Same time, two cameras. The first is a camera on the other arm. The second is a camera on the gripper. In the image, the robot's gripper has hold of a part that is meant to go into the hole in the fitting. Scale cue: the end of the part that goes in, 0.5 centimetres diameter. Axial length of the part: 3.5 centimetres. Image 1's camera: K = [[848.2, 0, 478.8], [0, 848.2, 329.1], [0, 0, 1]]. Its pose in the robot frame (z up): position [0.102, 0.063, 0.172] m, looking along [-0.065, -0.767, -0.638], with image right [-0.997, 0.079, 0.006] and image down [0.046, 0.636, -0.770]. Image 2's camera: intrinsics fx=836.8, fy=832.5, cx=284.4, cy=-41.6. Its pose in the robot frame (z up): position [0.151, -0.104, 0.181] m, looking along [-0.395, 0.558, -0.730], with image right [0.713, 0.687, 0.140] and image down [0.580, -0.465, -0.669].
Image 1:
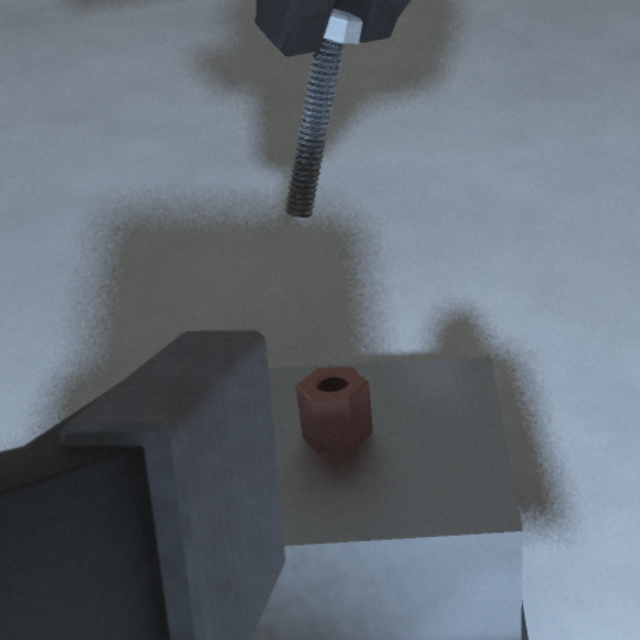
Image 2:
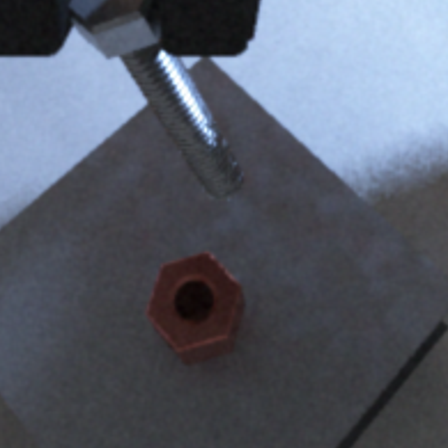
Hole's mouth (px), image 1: (332, 382)
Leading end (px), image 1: (297, 214)
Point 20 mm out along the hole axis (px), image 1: (322, 295)
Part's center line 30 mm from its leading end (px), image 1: (329, 41)
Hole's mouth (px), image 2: (193, 299)
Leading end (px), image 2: (224, 183)
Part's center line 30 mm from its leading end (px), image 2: (131, 24)
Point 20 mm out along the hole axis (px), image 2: (180, 265)
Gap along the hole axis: 39.6 mm
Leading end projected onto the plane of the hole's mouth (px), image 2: (239, 270)
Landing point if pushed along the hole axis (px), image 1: (320, 403)
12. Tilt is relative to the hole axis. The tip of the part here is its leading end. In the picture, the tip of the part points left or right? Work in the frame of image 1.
left
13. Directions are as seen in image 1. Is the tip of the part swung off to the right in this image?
No.
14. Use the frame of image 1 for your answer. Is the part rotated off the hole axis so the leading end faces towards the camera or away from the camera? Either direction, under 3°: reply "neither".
neither
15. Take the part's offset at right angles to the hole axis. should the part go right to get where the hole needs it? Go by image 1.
yes
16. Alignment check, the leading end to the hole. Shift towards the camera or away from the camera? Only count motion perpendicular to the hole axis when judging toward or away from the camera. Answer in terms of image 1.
Away
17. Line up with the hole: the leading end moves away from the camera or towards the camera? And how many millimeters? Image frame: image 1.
Away, 7.5 mm
